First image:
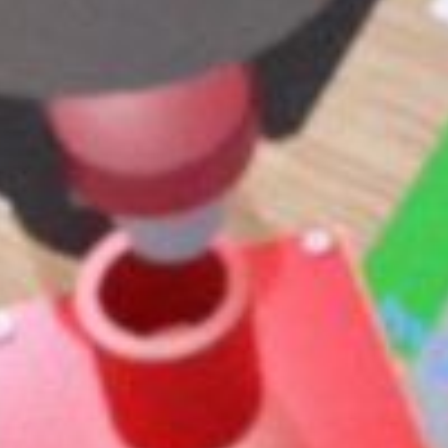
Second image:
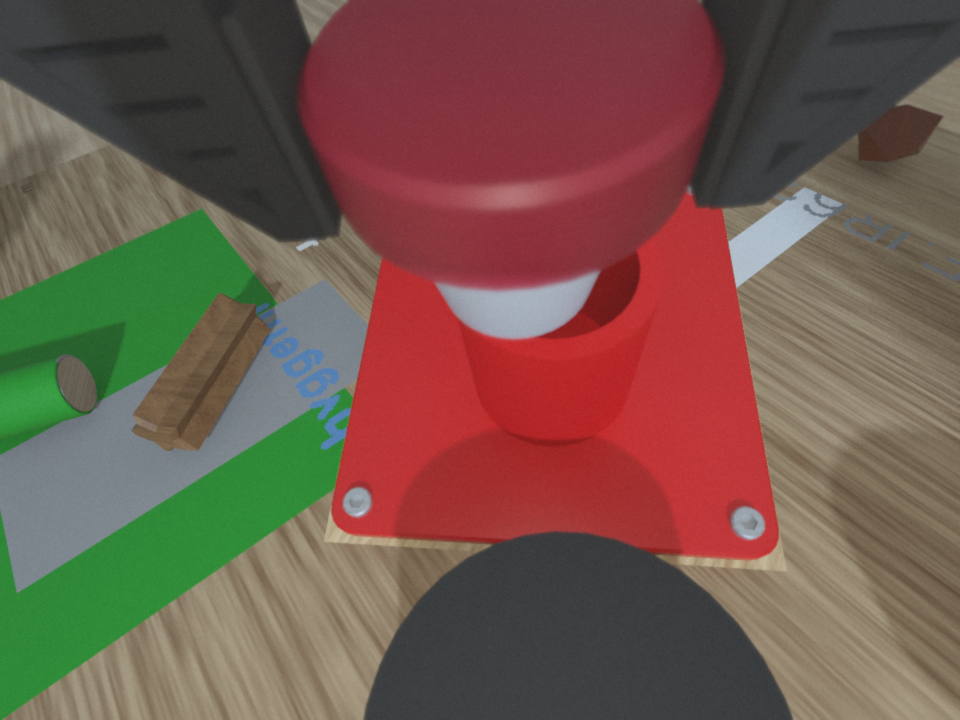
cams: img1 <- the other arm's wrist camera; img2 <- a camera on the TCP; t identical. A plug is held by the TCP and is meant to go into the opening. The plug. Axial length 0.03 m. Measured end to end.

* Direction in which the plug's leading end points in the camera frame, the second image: [0.09, 0.48, 0.87]
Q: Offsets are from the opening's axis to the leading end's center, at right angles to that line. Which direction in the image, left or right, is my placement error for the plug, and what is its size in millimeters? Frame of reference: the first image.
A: Right, 4 mm
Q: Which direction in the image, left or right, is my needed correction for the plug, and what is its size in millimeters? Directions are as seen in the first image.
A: Left, 4 mm
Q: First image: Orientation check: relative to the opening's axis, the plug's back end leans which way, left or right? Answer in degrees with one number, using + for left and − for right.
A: 0
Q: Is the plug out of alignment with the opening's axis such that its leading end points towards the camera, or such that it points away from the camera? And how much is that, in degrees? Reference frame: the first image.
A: 1° away
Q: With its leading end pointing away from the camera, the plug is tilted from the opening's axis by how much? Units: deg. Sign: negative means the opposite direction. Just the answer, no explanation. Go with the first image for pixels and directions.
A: 1
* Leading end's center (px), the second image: (516, 274)
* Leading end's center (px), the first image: (174, 218)
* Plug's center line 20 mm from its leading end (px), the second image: (508, 145)
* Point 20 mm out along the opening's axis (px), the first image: (147, 211)
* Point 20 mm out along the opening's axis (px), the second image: (556, 157)
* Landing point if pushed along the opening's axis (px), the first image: (180, 247)
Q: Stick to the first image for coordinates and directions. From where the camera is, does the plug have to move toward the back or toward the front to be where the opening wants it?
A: front
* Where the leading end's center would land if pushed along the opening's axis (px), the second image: (518, 309)
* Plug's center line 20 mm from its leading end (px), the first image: (159, 141)
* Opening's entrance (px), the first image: (163, 285)
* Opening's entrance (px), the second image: (553, 266)
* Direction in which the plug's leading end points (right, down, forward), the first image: [0.06, 0.73, 0.68]
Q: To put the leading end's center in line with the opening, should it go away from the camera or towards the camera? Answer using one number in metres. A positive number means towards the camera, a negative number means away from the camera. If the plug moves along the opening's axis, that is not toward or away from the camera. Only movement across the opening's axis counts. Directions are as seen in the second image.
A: -0.007
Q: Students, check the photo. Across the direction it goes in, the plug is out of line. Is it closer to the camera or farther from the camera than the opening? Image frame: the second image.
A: Closer
